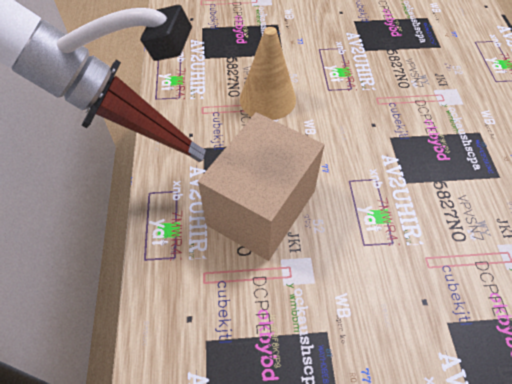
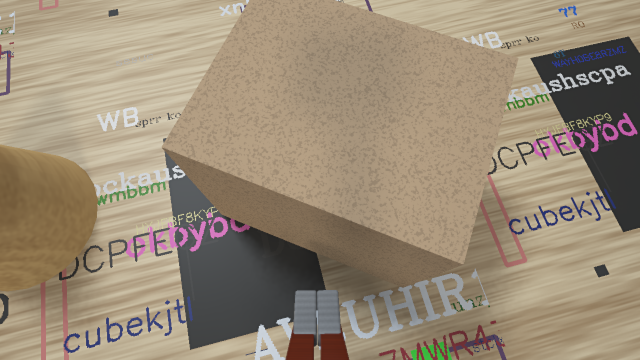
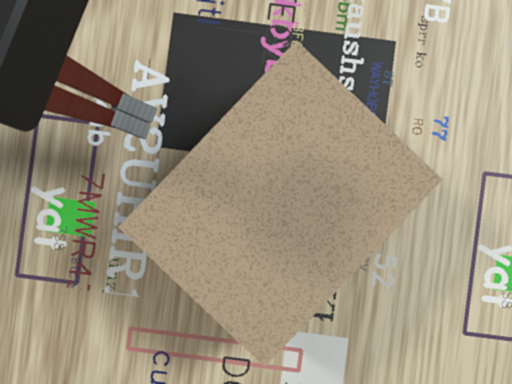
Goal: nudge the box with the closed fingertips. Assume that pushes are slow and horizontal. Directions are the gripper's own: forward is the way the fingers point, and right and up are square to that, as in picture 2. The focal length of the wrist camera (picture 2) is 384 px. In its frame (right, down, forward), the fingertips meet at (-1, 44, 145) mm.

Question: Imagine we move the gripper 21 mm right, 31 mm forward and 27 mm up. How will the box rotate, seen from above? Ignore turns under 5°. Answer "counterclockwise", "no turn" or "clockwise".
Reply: counterclockwise
